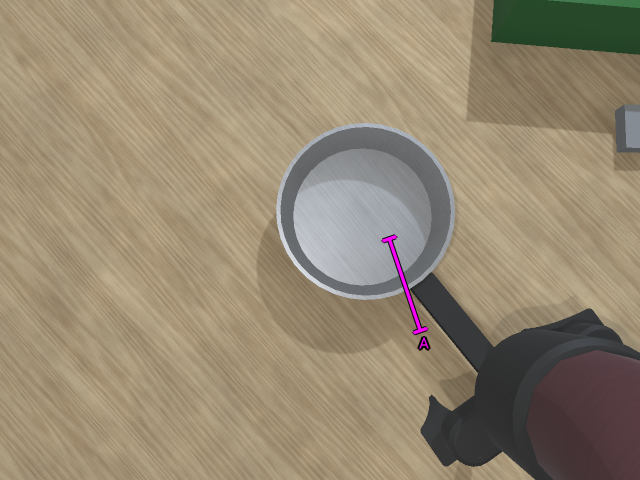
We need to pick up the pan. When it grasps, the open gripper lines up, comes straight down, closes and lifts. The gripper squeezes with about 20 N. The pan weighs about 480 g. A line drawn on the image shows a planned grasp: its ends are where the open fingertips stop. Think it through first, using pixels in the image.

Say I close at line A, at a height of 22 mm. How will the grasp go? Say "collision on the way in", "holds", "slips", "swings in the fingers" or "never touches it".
Open fingertips: (389, 238) and (420, 330)
Way in: clear.
The fingers overlap it by 17 mm from their tips.
Width at the pads: 12 mm
Once gripped, the pads press on it about 15° from head-on.
Weight: about 480 g
Center of mass: (368, 220), 66 mm horizontally from the middle of where it's gripped
That's more twist than the pads can resist.
Answer: swings in the fingers
